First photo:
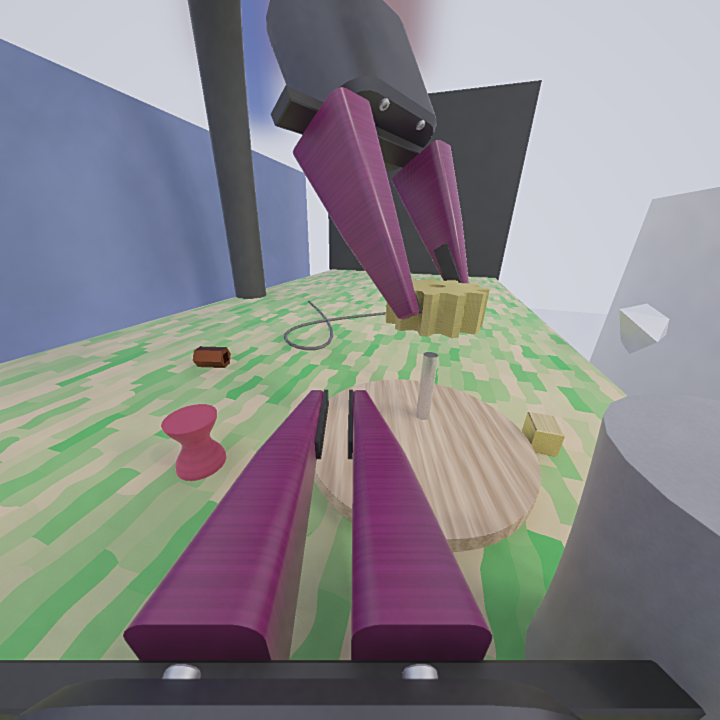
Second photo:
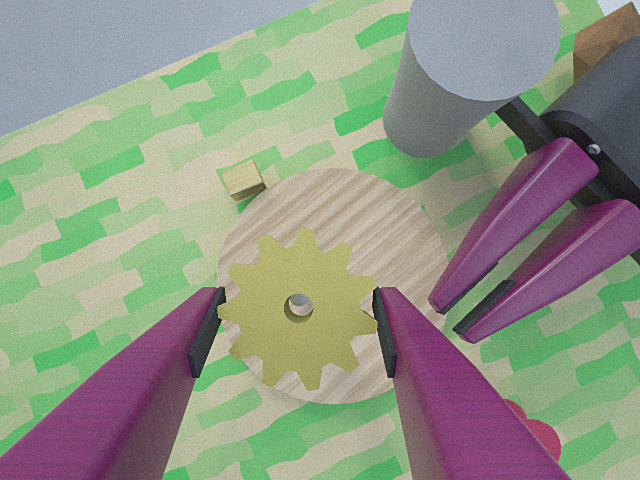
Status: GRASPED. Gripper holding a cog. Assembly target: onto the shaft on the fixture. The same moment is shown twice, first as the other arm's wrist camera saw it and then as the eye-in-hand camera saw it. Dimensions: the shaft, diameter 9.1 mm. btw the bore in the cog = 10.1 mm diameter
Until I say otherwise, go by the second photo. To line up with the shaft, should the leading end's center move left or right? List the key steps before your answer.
Leading end at (301, 302), shaft at (299, 296)
Gap along the axis ≈ 21.2 mm
Pushed straight on, it lands at (304, 298)
Its miss has a component of 4.8 px right
Scale that way ≈ 2.2 px/mm
Offset = 4.8 / 2.2 = 2.2 mm
Final answer: Left
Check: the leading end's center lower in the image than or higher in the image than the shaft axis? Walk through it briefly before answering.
Leading end at (301, 302), shaft at (299, 296)
Gap along the axis ≈ 21.2 mm
Pushed straight on, it lands at (304, 298)
Its miss has a component of 2.4 px down in the image
Scale that way ≈ 2.22 px/mm
Offset = 2.4 / 2.22 = 1.1 mm
Final answer: Lower
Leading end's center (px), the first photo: (431, 322)
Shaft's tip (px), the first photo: (430, 354)
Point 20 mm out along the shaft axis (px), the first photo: (434, 323)
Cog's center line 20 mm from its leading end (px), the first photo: (436, 288)
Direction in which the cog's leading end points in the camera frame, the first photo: [-0.01, 0.92, 0.40]
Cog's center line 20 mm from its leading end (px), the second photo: (298, 307)
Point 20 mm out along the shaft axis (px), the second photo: (296, 299)
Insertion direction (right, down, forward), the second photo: [0.00, 0.08, 1.00]
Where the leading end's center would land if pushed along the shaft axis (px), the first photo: (427, 355)
